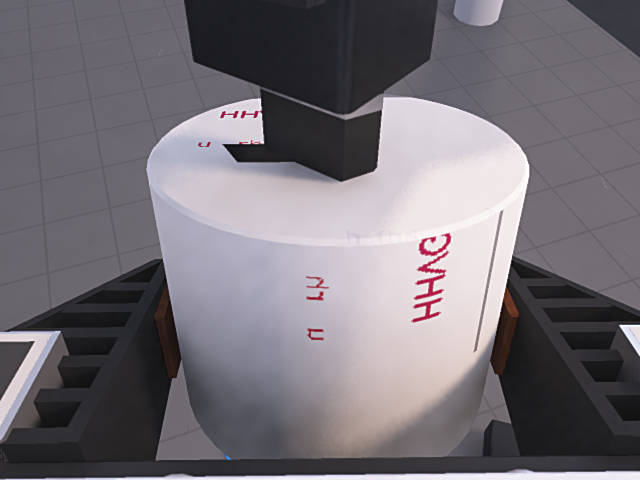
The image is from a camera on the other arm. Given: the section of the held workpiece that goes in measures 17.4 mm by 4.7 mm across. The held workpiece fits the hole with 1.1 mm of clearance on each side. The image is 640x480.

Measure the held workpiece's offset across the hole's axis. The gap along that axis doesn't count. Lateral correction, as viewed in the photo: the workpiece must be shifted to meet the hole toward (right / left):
Left
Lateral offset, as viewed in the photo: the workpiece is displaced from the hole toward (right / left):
Right
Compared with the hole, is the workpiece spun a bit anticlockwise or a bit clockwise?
clockwise
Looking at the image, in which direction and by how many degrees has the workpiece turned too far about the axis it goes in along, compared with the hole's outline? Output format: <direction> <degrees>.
clockwise 37
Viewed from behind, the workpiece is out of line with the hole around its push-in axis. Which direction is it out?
Clockwise
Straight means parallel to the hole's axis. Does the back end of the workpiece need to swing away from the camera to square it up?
Yes
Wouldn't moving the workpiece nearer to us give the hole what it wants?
No
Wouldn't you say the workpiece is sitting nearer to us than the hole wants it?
Yes
